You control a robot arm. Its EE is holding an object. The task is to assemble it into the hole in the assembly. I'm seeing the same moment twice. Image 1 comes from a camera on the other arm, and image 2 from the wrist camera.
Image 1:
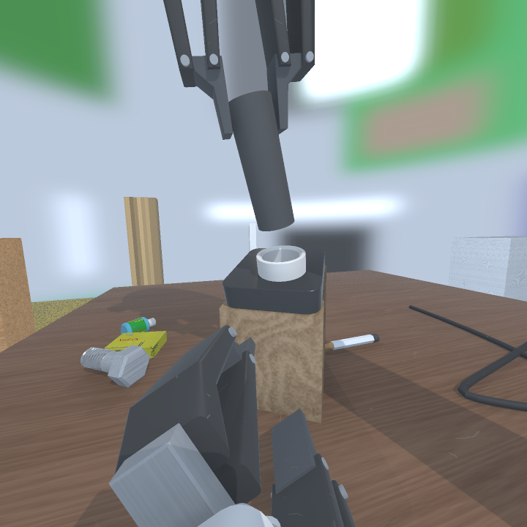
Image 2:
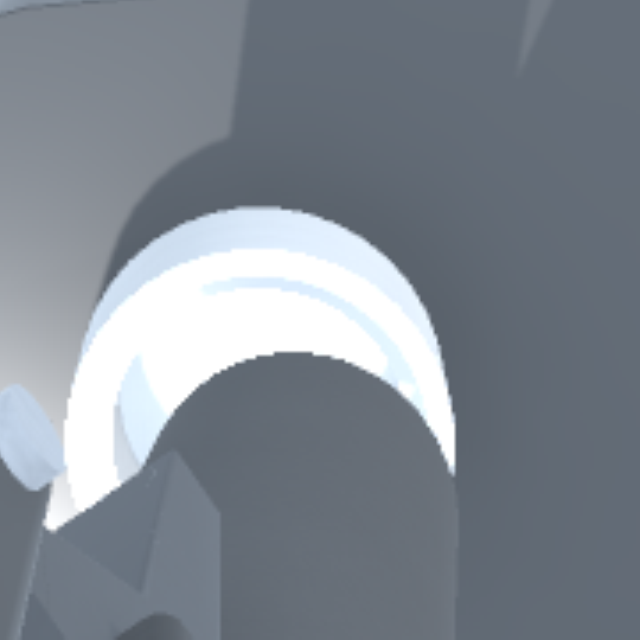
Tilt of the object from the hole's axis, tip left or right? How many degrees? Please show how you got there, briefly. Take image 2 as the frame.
Tip at (298, 514)
20 mm back along its center line: (277, 593)
If it were straight, that would be at (301, 622)
The difference has a component of 23.5 px left
At about 12.33 px/mm, that's 23.5 / 12.33 = 1.9 mm
Its rear end leans asin(1.9 / 20) = 5° that way, so its tip points right
So: 5° right
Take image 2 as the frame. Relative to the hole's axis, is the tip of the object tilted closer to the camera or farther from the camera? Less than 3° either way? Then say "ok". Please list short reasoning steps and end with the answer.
Tip at (298, 514)
20 mm back along its center line: (277, 593)
If it were straight, that would be at (301, 622)
The difference has a component of 26.8 px closer to the camera
At about 12.2 px/mm, that's 26.8 / 12.2 = 2.2 mm
Its rear end leans asin(2.2 / 20) = 6° that way, so its tip points farther from the camera
So: Farther
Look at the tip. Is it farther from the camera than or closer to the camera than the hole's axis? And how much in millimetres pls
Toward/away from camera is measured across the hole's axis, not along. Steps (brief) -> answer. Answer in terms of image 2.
Image 2: tip at (298, 514), hole at (259, 444)
Image 1: tip at (276, 224), hole at (280, 253)
Let g be the gap along the axis, d the offset away from image 2's camera, and s the offset to the right in image 2
s ≈ 3.7 mm
In image 2 it looks 5.8 mm out along the axis: 0.38 g + 0.93 d - 0.02 s = 5.8
In image 1 it looks 23.0 mm out along the axis: 0.93 g - 0.12 d + 0.34 s = 23.0
Solving: g = 23.0 mm, d = -3.1 mm
So: 3.1 mm closer
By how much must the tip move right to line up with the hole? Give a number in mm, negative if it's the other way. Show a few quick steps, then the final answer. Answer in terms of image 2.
Tip at (298, 514), hole at (259, 444)
Gap along the axis ≈ 23.0 mm
Pushed straight in, it lands at (296, 415)
Its miss has a component of 36.6 px right
Scale that way ≈ 9.9 px/mm
Offset = 36.6 / 9.9 = 3.7 mm
So: -3.7
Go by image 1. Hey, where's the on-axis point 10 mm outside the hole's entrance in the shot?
(279, 241)
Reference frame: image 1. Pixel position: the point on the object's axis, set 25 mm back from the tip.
(269, 191)
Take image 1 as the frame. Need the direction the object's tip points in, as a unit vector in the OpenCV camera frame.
[0.24, 0.87, 0.43]
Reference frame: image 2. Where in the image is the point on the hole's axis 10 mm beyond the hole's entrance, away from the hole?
(259, 486)
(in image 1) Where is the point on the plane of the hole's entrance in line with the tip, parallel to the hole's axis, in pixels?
(278, 251)
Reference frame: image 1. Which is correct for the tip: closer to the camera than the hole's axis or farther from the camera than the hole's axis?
Farther
